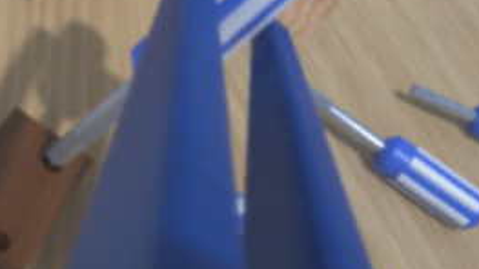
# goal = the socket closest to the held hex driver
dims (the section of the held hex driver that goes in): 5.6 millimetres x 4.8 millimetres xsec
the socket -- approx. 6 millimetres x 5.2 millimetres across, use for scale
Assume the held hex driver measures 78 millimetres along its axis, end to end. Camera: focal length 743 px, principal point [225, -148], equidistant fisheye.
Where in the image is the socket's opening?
[52, 163]
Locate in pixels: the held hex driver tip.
[54, 157]
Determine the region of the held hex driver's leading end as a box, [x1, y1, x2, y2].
[45, 148, 63, 167]
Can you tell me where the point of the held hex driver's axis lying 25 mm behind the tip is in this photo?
[123, 99]
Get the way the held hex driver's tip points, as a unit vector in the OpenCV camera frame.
[-0.70, 0.69, 0.19]
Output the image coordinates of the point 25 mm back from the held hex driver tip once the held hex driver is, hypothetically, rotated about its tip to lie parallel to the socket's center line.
[97, 94]
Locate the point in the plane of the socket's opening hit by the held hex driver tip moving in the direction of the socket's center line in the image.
[48, 167]
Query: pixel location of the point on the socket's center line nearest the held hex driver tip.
[58, 153]
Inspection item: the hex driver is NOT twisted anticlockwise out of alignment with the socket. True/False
False
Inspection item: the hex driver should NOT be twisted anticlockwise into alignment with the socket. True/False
True
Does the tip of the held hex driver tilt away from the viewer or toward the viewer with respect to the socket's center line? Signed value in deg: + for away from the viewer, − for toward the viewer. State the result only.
-10.7
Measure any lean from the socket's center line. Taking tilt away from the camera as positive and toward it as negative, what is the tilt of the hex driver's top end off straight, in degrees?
+10.7°
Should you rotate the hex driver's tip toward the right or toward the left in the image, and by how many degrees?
Toward the right, 12.1°
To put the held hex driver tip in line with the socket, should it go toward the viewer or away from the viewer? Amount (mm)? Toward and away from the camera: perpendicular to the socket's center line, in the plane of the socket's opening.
Away, 2 mm
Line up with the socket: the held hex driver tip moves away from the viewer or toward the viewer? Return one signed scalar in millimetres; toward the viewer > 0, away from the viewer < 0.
-2
